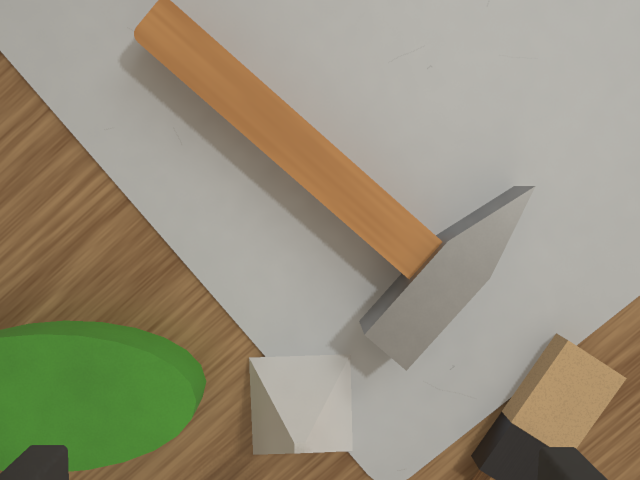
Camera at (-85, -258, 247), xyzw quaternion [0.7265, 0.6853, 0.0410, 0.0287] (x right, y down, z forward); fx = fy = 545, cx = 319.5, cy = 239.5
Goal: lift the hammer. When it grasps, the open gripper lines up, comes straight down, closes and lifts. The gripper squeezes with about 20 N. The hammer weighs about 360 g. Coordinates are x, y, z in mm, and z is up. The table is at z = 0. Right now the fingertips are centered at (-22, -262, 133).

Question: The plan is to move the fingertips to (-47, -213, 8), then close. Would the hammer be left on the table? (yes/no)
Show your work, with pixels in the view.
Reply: Open fingertips: (298, 265) and (528, 267)
Their height above the table: 8 mm
Way in: clear.
The fingers overlap it by 16 mm from their tips.
Width at the pads: 47 mm
Once gripped, the pads press on it about 35° from head-on.
Weight: about 360 g
Center of mass: (423, 268), 4 mm horizontally from the middle of where it's gripped
The pads can hold that.
Answer: no
